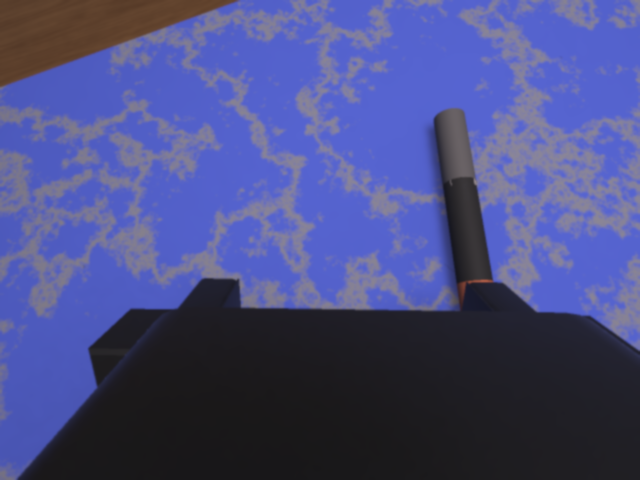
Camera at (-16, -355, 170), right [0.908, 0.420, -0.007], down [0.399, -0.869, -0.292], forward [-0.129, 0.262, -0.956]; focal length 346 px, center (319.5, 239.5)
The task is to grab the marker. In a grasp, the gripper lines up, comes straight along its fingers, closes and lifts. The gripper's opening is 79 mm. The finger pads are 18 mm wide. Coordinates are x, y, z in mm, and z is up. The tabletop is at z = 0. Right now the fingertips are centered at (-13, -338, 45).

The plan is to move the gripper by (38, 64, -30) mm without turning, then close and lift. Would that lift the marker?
Yes.

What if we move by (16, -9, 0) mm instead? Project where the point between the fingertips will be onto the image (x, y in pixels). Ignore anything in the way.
(382, 347)

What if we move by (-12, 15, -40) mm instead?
(334, 273)

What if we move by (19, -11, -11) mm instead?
(384, 356)

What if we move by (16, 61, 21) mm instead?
(468, 151)

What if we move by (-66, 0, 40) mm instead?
(140, 183)

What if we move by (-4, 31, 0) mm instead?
(374, 223)
